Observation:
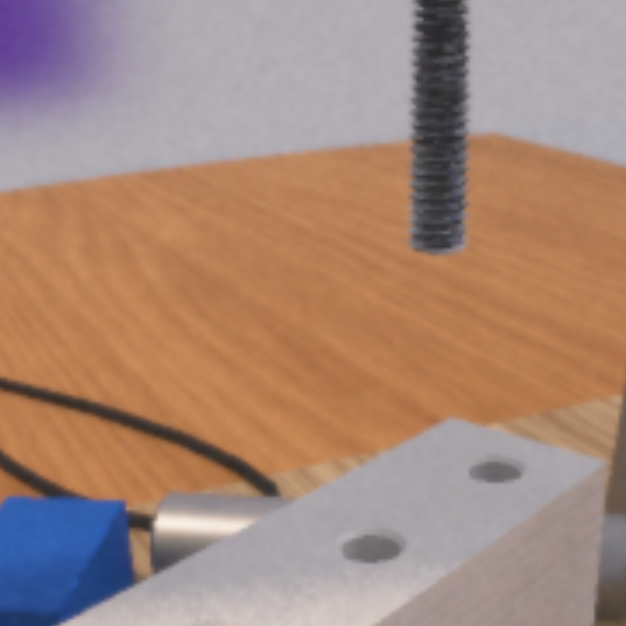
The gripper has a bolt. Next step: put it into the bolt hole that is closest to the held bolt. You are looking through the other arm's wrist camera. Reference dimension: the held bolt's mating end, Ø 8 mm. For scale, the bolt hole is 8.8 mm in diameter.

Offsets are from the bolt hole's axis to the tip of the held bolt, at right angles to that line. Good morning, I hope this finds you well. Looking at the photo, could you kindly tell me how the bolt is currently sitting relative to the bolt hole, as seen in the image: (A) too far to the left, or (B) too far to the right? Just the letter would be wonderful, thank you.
B
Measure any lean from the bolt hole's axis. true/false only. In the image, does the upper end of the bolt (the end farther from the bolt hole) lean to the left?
false
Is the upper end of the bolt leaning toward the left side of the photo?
No
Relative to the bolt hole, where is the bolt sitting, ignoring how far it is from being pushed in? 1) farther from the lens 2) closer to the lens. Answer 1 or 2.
1
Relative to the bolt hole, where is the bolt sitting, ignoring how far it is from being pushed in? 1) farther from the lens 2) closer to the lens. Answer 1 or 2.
1
